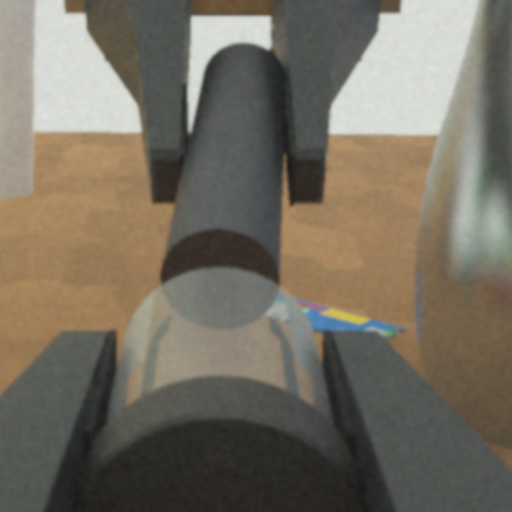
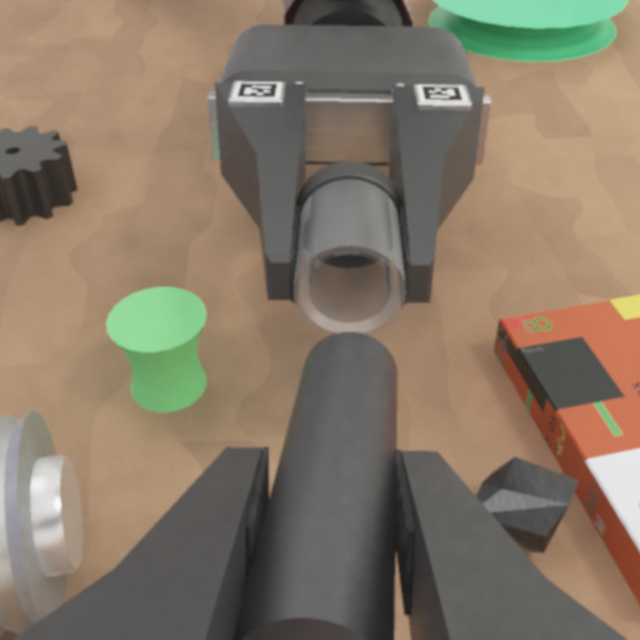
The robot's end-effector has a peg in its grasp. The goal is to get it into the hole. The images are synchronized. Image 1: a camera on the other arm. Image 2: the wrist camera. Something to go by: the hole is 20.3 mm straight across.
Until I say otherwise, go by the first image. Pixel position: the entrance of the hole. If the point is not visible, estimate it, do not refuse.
[219, 361]
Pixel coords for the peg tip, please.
[219, 280]
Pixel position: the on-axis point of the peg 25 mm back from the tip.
[229, 204]
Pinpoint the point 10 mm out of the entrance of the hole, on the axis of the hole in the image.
[219, 331]
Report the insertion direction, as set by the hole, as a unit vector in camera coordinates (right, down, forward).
[0.00, 0.19, -0.98]
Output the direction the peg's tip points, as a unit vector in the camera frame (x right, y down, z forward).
[-0.07, 0.41, -0.91]
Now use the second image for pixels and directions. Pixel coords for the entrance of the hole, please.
[349, 294]
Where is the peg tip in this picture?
[350, 375]
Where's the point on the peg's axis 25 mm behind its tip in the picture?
[342, 435]
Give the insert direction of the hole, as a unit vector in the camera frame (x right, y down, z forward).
[0.01, -0.55, 0.83]
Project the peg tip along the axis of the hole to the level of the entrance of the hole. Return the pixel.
[349, 294]
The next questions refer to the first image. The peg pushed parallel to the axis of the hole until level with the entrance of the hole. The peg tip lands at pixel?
[219, 361]
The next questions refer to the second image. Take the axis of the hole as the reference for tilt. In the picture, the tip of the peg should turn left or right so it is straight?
left
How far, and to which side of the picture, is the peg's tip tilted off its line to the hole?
4° to the right
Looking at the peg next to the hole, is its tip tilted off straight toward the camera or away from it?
Its tip is tilted off away from the camera.
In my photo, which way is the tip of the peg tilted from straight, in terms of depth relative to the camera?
Away from the camera
